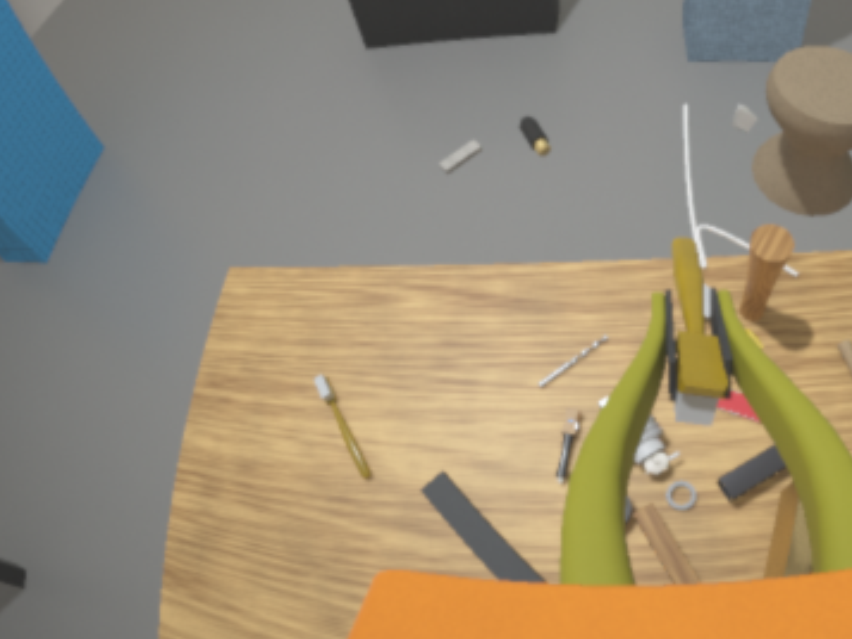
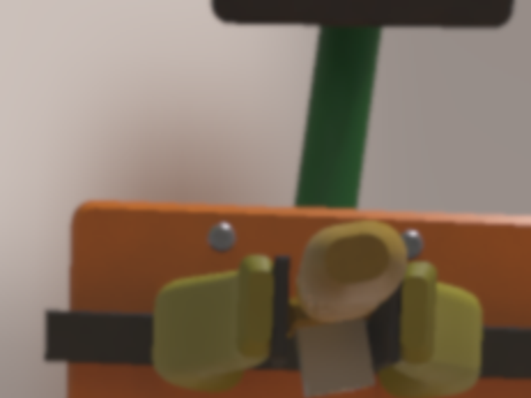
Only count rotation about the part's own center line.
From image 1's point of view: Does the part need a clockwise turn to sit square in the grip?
No

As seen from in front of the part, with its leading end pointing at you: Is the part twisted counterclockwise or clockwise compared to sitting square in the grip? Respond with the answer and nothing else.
Counterclockwise
